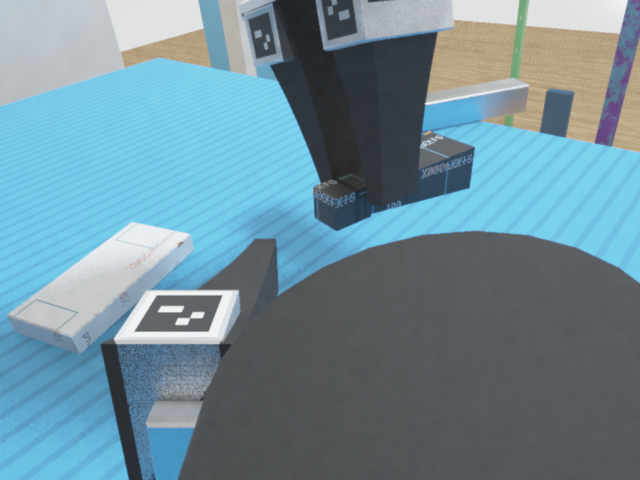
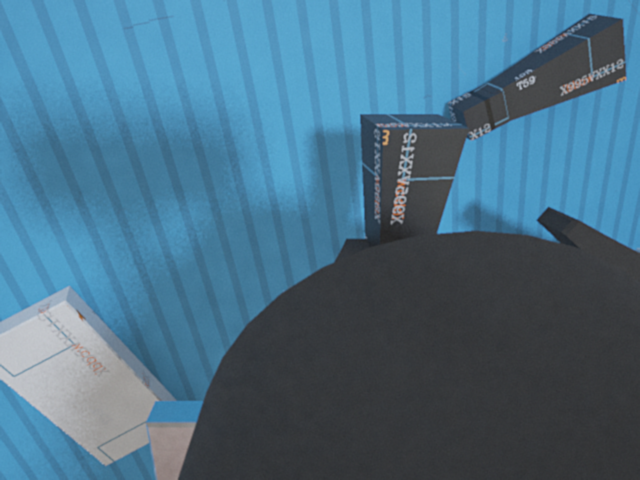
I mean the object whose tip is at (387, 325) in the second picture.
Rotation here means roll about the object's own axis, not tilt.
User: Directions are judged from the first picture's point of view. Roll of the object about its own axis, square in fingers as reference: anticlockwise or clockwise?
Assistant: clockwise
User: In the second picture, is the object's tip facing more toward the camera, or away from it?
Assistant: away
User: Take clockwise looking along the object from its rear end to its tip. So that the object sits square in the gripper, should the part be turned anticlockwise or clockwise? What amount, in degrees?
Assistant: clockwise, 16°
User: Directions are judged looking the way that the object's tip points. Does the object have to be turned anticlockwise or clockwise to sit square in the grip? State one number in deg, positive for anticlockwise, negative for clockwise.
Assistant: -16
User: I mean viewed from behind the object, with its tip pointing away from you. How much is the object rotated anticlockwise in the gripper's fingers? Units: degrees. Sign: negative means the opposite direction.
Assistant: +16
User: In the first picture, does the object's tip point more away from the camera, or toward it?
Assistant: toward
